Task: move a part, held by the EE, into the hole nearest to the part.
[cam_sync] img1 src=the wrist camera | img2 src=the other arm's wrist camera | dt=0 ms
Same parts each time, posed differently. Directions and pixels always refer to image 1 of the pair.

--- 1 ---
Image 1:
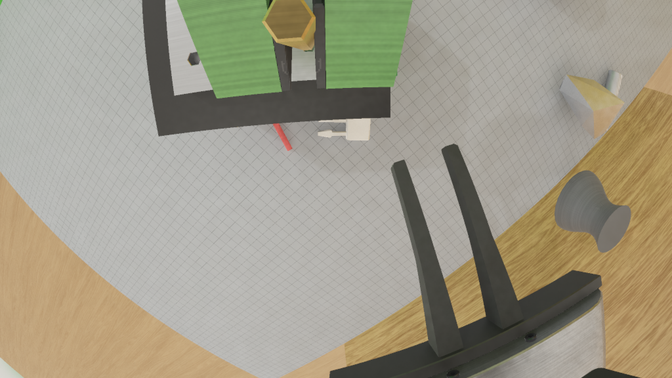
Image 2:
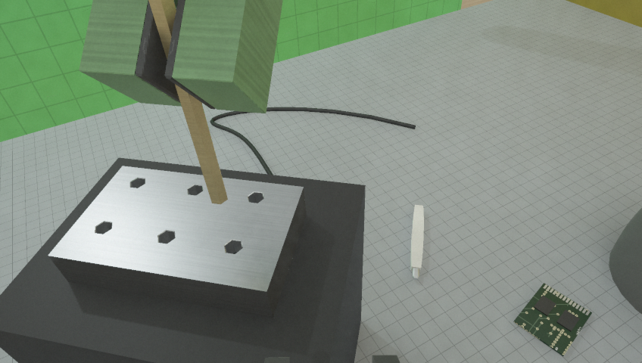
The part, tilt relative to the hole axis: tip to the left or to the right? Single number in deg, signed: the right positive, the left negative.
0

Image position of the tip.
(307, 43)

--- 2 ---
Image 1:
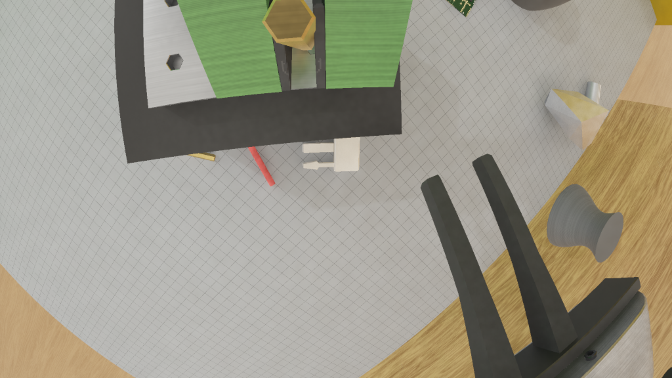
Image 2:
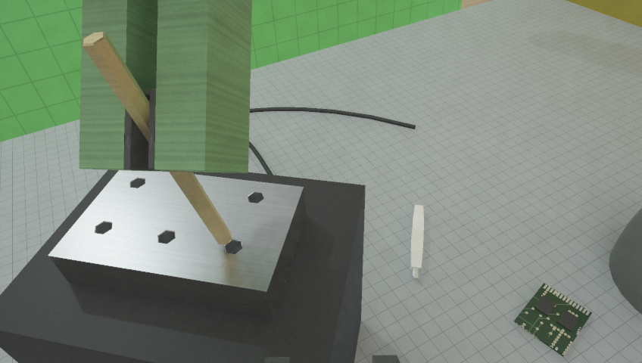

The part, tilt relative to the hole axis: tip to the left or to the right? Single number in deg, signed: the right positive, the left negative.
7

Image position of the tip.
(307, 43)

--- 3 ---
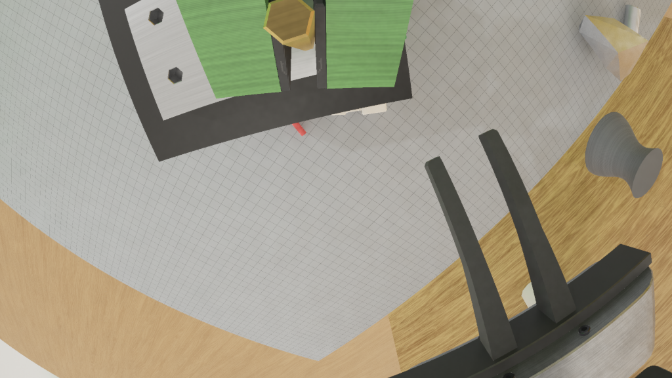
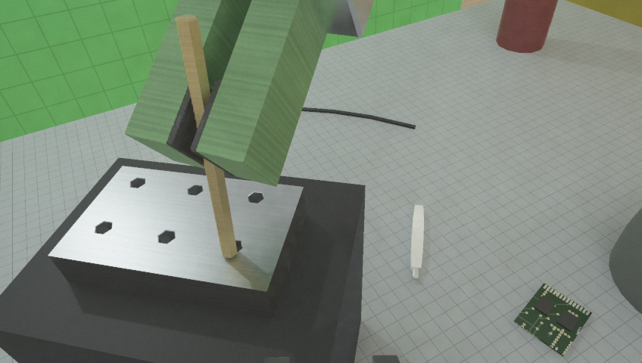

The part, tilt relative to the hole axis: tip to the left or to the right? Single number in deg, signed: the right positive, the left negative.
1

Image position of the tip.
(307, 43)

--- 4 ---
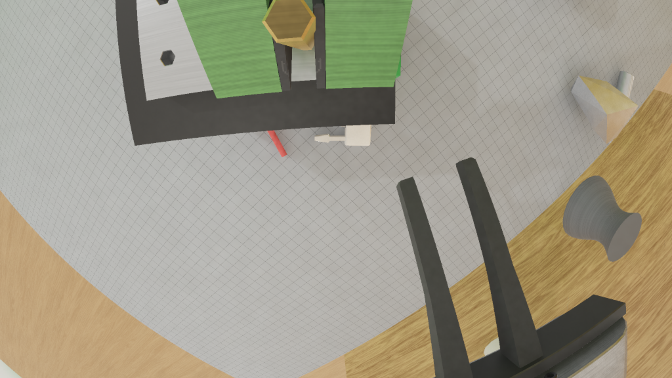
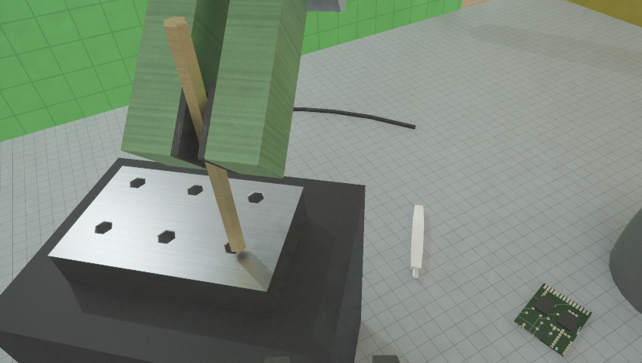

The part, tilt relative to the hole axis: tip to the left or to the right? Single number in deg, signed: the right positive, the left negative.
0

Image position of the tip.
(307, 43)
